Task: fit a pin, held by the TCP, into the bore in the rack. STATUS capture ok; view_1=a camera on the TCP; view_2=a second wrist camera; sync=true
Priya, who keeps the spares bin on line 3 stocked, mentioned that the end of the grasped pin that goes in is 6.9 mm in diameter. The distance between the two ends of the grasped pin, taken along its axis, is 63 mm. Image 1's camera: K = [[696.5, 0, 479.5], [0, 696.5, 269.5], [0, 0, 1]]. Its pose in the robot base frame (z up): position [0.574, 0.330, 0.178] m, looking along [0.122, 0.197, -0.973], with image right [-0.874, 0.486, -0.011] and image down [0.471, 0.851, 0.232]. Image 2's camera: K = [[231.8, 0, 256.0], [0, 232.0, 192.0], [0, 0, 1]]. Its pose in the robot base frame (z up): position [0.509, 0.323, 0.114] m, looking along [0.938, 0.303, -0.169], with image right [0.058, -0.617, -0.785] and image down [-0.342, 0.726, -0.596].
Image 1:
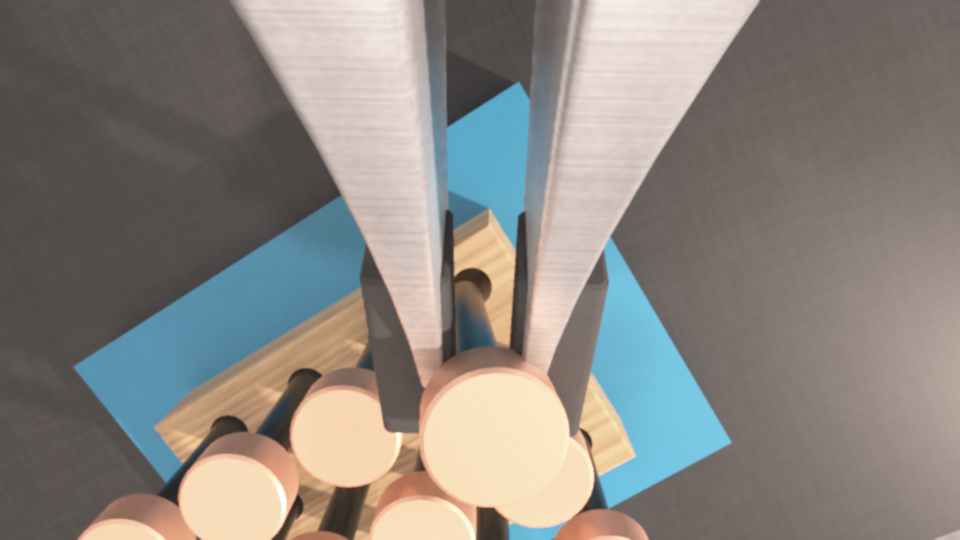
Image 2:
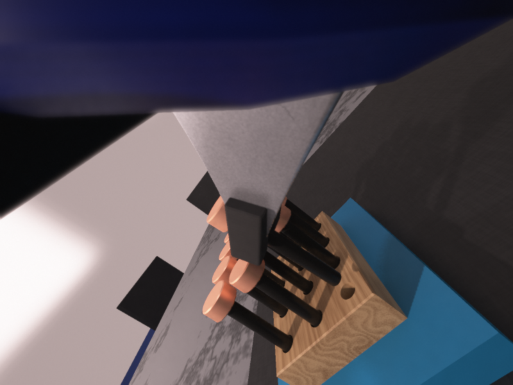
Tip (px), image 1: [464, 298]
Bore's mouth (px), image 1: [471, 287]
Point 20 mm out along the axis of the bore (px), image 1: [469, 315]
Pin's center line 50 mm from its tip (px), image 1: [485, 394]
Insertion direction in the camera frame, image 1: [0.01, -0.23, 0.97]
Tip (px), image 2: [335, 278]
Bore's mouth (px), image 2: [347, 290]
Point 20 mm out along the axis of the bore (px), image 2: [315, 266]
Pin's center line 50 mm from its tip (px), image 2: [246, 221]
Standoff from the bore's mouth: 7.8 mm
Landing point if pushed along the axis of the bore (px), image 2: [347, 288]
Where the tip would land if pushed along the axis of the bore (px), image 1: [465, 287]

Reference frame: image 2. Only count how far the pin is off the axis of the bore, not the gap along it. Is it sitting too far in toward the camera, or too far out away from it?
Too far out away from it

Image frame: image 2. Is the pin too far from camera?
Yes

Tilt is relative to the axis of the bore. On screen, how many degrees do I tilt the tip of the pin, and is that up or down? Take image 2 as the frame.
3°, down

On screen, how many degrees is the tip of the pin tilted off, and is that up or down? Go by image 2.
3°, up

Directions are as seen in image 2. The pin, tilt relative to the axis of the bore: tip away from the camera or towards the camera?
Away

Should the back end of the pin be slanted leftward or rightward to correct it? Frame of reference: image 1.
It should be slanted leftward.

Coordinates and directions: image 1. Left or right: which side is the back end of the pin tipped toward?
Right
